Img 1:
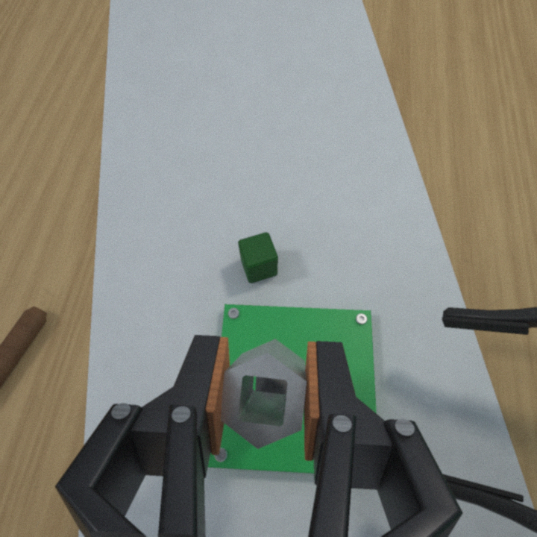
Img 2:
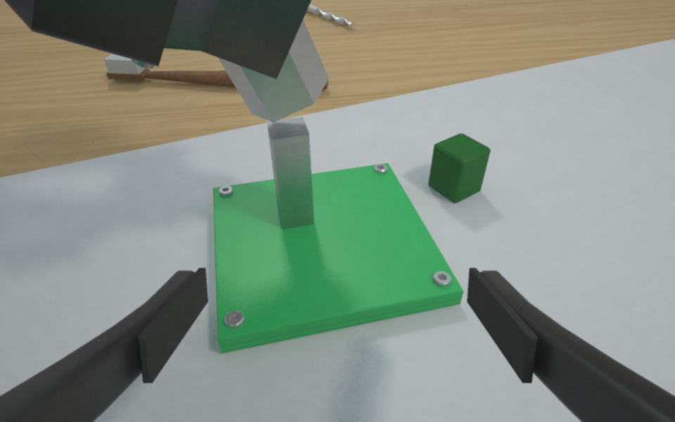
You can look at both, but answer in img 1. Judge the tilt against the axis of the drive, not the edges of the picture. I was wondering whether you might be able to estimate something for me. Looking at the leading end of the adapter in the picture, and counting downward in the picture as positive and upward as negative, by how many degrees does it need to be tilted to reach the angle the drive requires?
+21.3°

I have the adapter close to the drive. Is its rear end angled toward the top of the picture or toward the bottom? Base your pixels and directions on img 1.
Bottom

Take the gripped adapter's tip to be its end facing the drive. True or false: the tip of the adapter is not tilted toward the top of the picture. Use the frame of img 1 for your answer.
False

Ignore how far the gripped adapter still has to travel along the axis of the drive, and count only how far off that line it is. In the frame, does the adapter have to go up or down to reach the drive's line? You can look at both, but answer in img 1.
It has to go down in the frame.

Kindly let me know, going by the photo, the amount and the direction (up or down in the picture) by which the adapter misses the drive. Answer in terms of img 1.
Up, 2 mm

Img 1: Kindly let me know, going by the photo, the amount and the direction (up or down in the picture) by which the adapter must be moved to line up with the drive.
Down, 2 mm

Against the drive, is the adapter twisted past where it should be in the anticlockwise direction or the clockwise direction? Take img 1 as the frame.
clockwise

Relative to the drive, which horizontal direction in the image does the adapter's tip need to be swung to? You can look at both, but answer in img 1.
Left

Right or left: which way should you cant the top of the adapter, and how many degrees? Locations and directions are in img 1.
Right, 3.5 degrees
